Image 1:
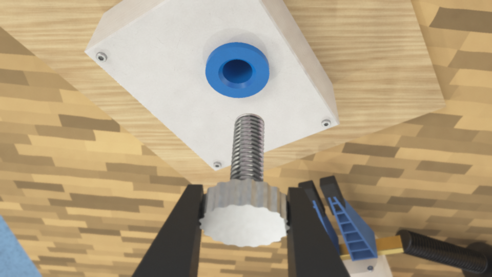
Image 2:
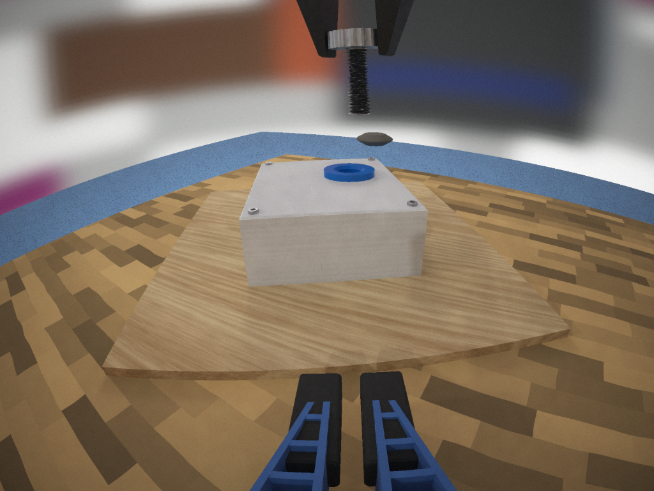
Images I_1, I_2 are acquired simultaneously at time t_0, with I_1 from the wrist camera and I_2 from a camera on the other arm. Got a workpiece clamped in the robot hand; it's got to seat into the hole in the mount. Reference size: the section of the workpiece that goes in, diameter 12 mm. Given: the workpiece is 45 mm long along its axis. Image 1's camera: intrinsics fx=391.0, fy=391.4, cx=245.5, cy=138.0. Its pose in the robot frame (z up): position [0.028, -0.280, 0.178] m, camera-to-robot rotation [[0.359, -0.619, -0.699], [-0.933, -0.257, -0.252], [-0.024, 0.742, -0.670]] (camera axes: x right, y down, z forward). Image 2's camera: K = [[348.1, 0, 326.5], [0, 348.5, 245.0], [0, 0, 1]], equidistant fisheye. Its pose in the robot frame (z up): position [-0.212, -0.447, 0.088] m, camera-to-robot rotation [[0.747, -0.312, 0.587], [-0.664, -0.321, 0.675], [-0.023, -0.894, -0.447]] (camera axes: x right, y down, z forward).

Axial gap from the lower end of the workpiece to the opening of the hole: 30.9 mm
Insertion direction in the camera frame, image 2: [0.02, 0.89, 0.45]
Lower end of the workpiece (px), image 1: [249, 122]

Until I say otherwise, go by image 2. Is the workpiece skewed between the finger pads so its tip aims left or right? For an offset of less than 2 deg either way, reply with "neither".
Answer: neither
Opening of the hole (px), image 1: [237, 74]

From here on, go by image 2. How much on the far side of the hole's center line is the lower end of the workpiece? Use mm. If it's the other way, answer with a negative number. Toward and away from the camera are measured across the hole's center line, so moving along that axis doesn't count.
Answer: -1.6

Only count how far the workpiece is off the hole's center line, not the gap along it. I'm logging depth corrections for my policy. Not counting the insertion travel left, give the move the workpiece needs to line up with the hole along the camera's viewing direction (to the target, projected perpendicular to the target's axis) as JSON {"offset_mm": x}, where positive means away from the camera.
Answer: {"offset_mm": 1.6}
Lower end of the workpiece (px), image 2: [359, 114]
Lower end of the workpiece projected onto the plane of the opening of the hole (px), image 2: [359, 169]
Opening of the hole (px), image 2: [349, 168]
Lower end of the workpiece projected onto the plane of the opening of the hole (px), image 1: [250, 72]

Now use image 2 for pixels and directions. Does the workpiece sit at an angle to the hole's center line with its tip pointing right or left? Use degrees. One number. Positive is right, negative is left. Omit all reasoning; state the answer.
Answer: +2

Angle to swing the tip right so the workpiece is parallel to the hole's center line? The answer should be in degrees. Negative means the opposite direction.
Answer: -2
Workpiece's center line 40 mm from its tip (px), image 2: [356, 40]
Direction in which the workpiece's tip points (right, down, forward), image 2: [0.06, 0.88, 0.47]
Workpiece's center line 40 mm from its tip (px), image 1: [244, 214]
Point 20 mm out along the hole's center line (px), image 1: [235, 105]
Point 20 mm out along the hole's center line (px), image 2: [348, 133]
